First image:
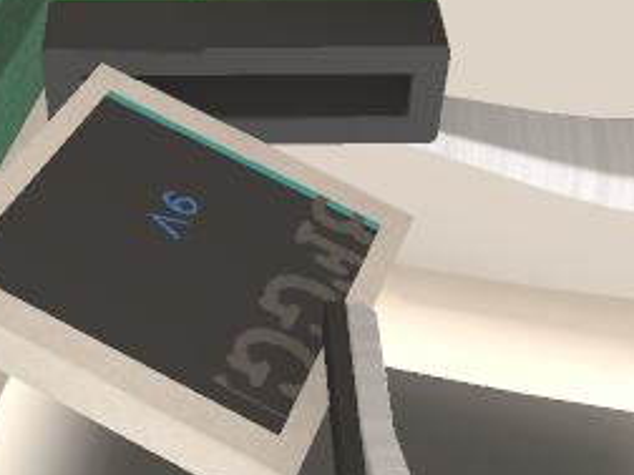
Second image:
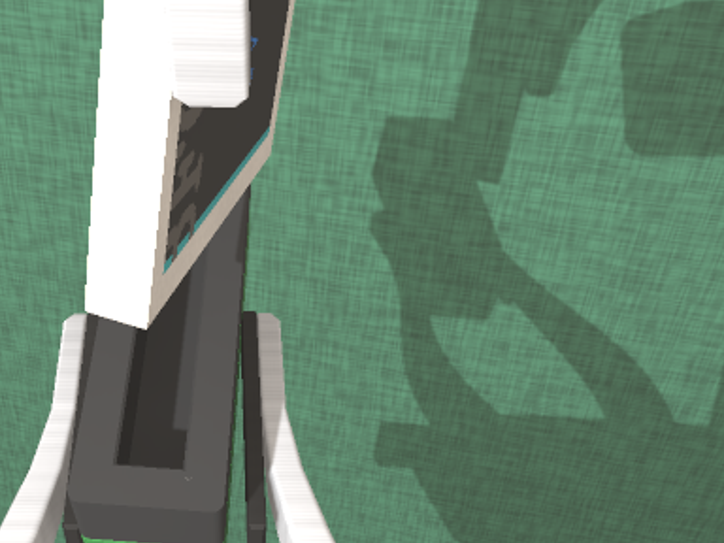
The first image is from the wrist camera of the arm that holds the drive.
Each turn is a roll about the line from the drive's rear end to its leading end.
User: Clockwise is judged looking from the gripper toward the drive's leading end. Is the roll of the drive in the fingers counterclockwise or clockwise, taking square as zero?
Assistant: Clockwise
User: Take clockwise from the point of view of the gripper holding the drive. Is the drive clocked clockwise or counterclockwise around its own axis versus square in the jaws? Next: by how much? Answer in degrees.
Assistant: Clockwise, 16°
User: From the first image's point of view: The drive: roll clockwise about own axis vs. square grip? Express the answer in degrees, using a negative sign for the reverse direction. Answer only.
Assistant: 16
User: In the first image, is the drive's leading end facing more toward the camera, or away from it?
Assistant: Away
